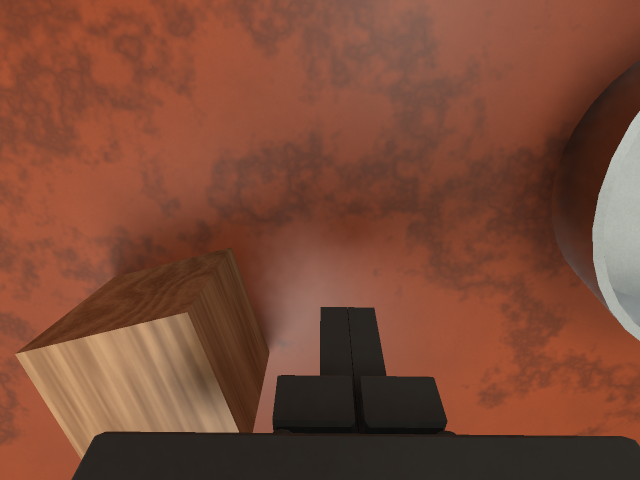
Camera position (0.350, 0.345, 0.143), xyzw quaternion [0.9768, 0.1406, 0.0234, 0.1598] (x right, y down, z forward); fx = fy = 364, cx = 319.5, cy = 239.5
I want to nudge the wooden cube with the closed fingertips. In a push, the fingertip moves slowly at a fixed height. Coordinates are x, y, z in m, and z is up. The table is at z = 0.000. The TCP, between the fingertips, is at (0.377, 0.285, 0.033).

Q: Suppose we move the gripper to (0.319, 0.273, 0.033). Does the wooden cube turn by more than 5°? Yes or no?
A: Yes
